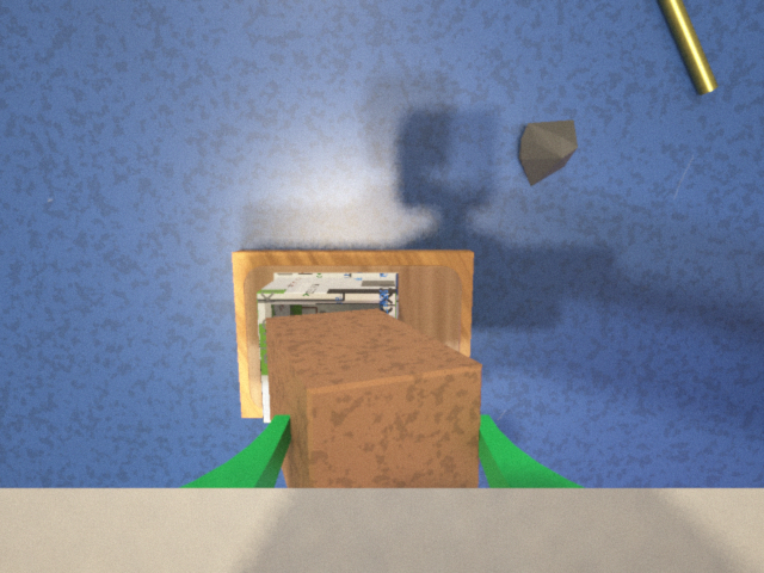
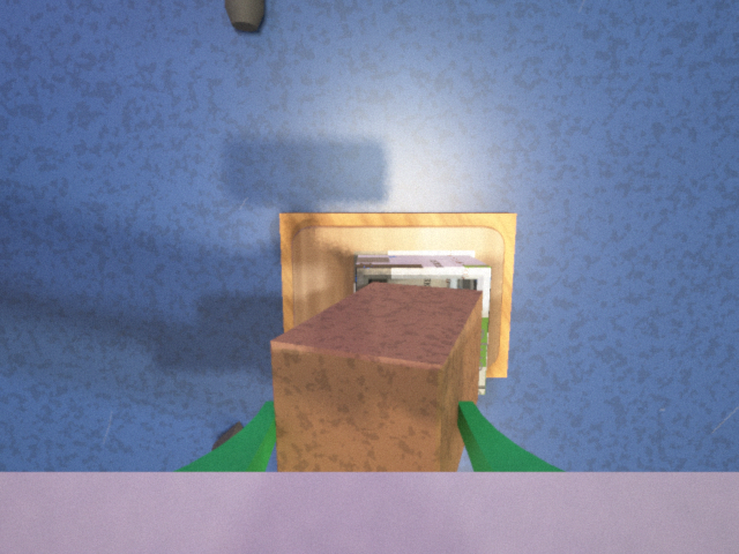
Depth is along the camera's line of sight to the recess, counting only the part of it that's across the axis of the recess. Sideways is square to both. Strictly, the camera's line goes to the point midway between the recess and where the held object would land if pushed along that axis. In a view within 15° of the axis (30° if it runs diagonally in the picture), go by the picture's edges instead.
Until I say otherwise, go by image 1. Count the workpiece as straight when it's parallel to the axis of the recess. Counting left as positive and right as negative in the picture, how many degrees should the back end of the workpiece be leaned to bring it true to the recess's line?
19°
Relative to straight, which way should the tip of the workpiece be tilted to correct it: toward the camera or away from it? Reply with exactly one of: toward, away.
toward
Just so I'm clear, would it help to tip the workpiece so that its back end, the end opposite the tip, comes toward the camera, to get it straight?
No
